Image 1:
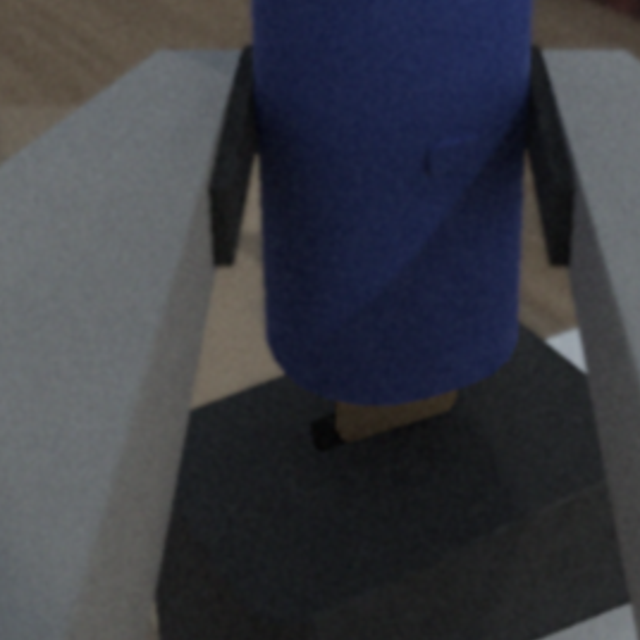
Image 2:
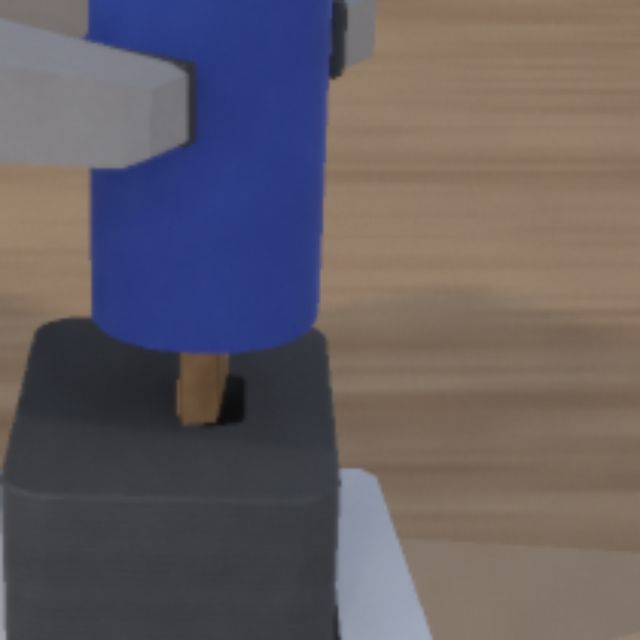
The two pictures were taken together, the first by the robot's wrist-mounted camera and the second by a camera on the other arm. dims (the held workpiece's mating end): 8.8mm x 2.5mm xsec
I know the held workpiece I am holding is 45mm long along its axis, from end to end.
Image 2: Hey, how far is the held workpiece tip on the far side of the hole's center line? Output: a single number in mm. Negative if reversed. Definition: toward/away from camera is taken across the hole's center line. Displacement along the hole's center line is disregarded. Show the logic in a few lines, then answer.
Image 2: tip at (204, 401), hole at (221, 398)
Image 1: tip at (391, 416), hole at (370, 415)
Let g be the gap along the axis, d the offset away from image 2's camera, and s the offset to the right in image 2
s ≈ -1.1 mm
In image 2 it looks -0.2 mm out along the axis: 0.92 g + 0.4 d = -0.2
In image 1 it looks 1.4 mm across the axis (right is positive): -0.86 d - 0.51 s = 1.4
Solving: g = 0.2 mm, d = -1.0 mm
Final answer: -1.0

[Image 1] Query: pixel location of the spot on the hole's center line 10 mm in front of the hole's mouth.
(366, 290)

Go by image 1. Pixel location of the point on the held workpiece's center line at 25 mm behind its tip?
(391, 75)

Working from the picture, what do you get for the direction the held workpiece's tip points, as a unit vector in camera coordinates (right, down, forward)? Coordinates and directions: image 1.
[0.00, 0.91, 0.41]

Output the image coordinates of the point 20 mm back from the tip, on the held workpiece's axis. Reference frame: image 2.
(208, 105)

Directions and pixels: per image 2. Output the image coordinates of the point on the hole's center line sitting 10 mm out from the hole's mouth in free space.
(223, 255)

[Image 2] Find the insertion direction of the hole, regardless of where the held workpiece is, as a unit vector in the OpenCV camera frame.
[-0.01, 0.89, 0.45]

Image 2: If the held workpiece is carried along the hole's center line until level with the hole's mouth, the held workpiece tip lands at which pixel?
(204, 404)

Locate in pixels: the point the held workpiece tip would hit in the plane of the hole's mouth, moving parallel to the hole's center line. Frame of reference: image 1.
(391, 419)
